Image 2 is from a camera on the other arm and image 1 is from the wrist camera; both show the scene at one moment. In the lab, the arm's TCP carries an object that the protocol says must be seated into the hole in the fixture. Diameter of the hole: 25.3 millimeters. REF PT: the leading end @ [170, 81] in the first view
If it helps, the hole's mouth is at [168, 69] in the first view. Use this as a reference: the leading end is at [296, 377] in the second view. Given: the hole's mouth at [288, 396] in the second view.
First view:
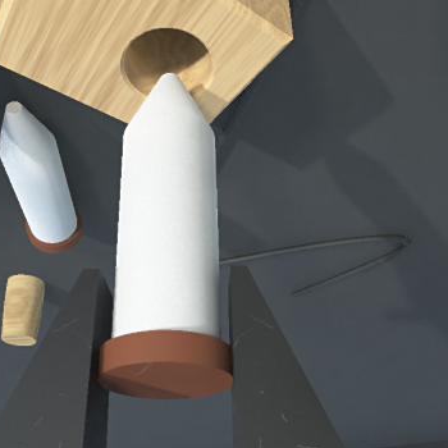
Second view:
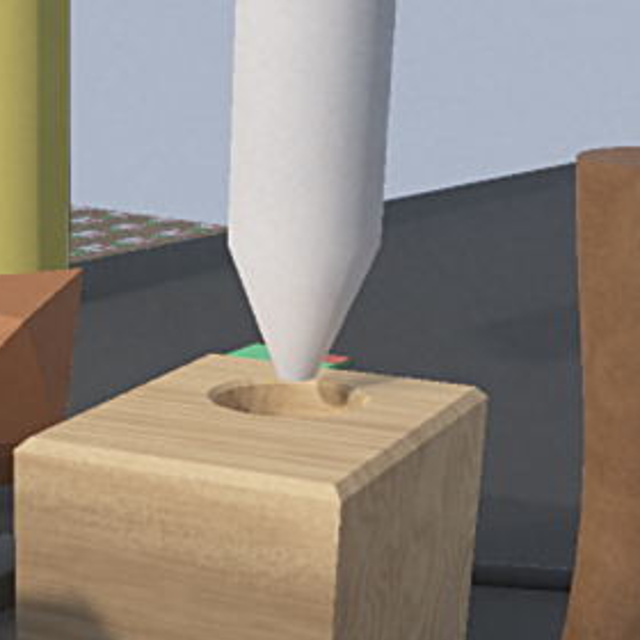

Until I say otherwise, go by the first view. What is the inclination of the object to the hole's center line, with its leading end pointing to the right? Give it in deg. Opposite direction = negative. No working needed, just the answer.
0

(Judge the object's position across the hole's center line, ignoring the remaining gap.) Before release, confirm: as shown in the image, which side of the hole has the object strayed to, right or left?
Right

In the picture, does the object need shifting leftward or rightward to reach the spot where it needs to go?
It needs shifting leftward.

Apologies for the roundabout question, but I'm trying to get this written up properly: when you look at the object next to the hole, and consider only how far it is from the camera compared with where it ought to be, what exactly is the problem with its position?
It's too far from the camera

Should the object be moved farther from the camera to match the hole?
No
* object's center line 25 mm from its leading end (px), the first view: [169, 150]
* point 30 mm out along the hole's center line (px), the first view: [166, 152]
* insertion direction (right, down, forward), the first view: [-0.01, -0.91, 0.41]
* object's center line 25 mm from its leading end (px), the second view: [304, 225]
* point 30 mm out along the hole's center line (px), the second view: [297, 213]
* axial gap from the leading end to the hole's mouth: 3 mm
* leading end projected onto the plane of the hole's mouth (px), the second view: [296, 395]
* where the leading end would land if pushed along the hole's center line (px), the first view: [170, 73]
